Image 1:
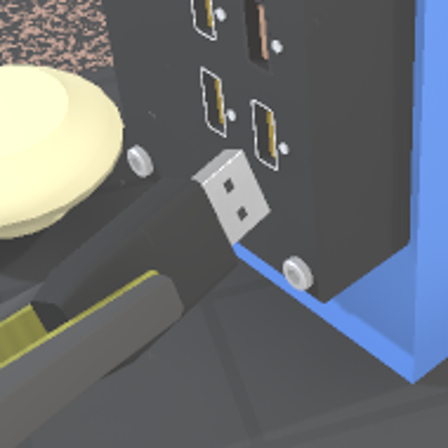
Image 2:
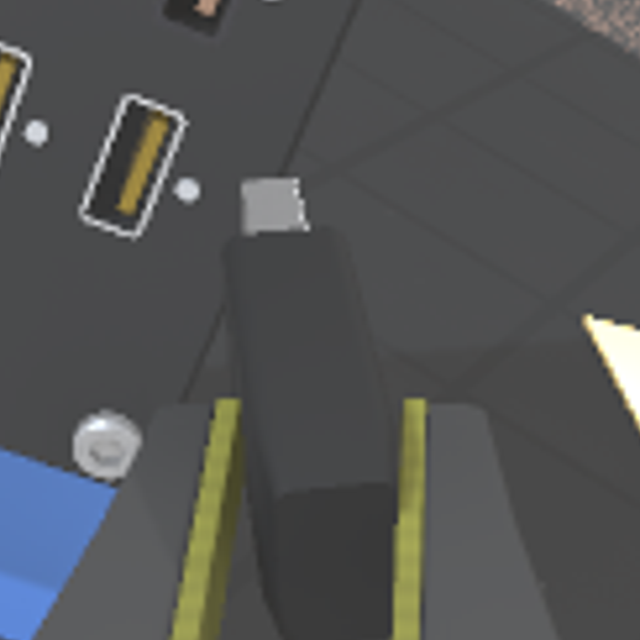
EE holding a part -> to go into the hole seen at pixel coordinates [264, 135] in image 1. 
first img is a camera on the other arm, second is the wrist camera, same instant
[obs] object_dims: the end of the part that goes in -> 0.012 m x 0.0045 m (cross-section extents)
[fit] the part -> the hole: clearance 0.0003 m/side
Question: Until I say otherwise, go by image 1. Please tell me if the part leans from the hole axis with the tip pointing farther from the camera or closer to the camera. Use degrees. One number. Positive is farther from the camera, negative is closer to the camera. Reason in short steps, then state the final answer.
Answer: Tip at (248, 180)
20 mm back along its center line: (169, 249)
If it were straight, that would be at (154, 239)
The difference has a component of 5.6 px closer to the camera
At about 2.5 px/mm, that's 5.6 / 2.5 = 2.2 mm
Its back end leans asin(2.2 / 20) = 6° that way, so its tip points farther from the camera
Answer: 6

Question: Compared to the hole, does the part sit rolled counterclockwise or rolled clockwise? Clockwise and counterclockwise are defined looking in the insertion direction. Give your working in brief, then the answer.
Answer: Across its tip, its midline runs from (233, 148) to (262, 210)
Matched to the hole, that would run from (244, 151) to (251, 207)
So it's rolled about 24° counterclockwise
Answer: counterclockwise

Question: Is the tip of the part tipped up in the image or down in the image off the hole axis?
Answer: up

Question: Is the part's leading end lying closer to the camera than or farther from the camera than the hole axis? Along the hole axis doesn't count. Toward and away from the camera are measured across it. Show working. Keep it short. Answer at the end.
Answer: Image 1: tip at (248, 180), hole at (264, 135)
Image 2: tip at (271, 239), hole at (132, 167)
Let g be the gap along the axis, d the offset away from image 1's camera, and s the offset downward in image 1
s ≈ 5.0 mm
In image 1 it looks 6.1 mm out along the axis: 0.87 g + 0.5 d - 0.01 s = 6.1
In image 2 it looks 12.7 mm across the axis (right is positive): -0.78 d + 0.63 s = 12.7
Solving: g = 14.1 mm, d = -12.2 mm
Answer: closer
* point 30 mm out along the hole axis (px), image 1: (133, 216)
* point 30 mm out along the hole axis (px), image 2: (90, 330)
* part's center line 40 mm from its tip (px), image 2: (332, 537)
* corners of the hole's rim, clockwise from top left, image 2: (128, 97), (182, 118), (135, 235), (83, 215)
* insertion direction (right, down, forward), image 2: [-0.03, -0.53, 0.85]
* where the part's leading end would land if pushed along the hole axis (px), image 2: (280, 168)
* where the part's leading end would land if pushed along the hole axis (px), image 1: (310, 141)
